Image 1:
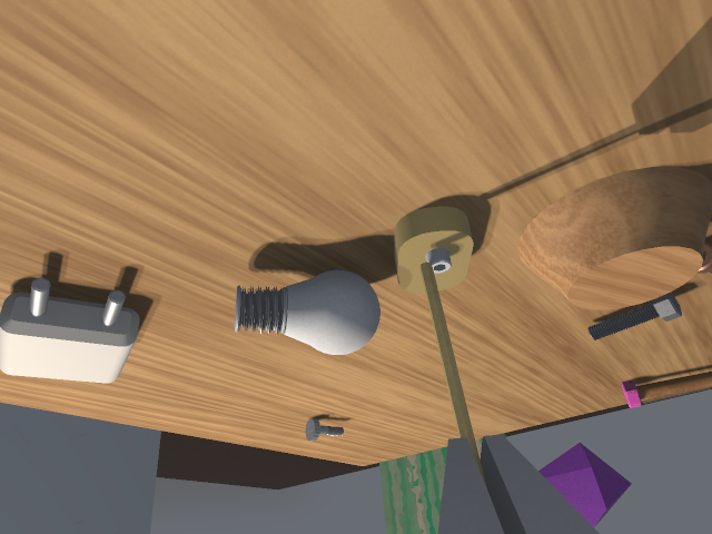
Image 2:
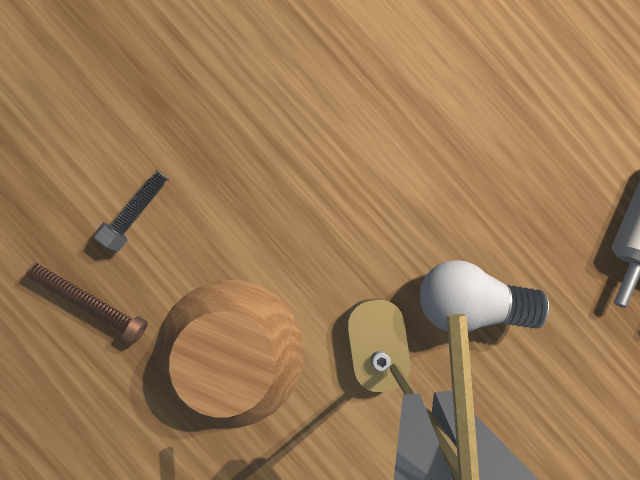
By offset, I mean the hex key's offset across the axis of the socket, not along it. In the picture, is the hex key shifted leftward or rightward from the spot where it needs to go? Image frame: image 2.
It's shifted rightward.
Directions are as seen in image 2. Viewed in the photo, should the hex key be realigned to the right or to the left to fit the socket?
Left
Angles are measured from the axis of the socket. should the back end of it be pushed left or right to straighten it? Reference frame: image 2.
right
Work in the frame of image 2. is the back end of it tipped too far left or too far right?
left
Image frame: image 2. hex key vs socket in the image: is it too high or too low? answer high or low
low
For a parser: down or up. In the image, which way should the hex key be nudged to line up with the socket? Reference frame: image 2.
up
